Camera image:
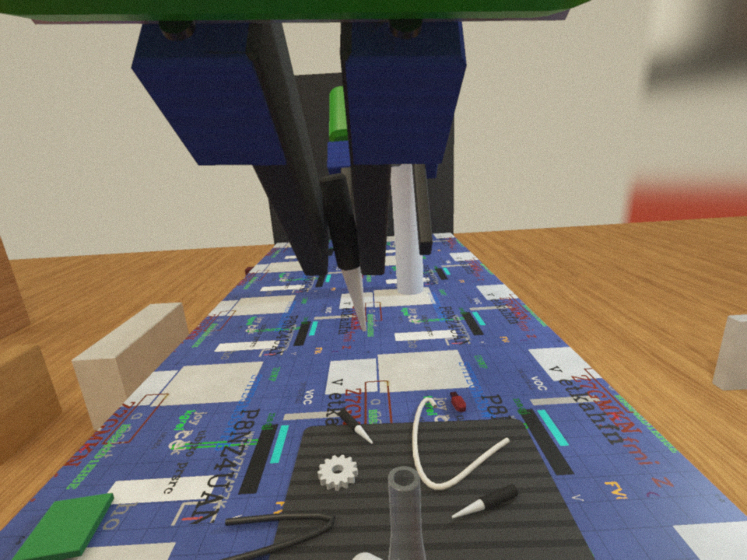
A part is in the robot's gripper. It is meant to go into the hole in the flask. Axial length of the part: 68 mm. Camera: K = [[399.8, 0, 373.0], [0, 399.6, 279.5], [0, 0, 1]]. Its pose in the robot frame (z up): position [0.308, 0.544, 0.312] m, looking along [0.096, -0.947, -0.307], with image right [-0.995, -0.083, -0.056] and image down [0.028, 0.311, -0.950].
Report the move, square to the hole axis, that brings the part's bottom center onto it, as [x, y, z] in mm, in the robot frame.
[-14.6, -5.9, 0.0]
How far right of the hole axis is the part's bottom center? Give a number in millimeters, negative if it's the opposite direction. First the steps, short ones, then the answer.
Bottom at (364, 330), hole at (403, 477)
Gap along the axis ≈ 87.5 mm
Pushed straight in, it lands at (375, 486)
Its miss has a component of 29.2 px left
Scale that way ≈ 1.93 px/mm
Offset = 29.2 / 1.93 = 15.1 mm
Final answer: -15.1
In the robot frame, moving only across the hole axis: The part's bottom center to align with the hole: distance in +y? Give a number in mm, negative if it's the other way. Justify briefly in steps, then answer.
Move right ≈ 15.1 mm, along [-1.00, -0.09, 0.00]
Move away from the camera ≈ 4.6 mm, along [0.09, -1.00, 0.00]
y: 15.1 × -0.09 + 4.6 × -1.0 = -6.0 mm
Final answer: -6.0
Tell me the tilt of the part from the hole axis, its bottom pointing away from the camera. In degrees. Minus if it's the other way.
4
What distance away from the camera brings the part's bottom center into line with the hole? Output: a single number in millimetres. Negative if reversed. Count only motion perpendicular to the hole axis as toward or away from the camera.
4.6
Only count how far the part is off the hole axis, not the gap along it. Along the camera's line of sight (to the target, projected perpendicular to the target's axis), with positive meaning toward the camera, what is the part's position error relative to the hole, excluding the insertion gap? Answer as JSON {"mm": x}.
{"mm": 4.6}
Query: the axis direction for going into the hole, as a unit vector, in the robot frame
[0.00, 0.00, -1.00]
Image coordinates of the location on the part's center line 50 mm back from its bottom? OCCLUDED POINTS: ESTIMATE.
(341, 221)
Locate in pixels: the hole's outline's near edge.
(404, 486)
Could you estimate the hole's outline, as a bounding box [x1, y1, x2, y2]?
[393, 469, 414, 486]
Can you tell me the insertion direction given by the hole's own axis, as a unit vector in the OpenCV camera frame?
[0.06, 0.95, 0.31]
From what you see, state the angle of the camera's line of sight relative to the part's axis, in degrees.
62°
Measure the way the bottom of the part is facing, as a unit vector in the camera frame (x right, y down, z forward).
[0.18, 0.91, 0.37]
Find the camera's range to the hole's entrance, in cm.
23.4 cm
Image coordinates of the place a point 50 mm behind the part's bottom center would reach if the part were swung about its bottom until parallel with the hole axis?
(356, 218)
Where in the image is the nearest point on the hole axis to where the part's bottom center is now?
(397, 324)
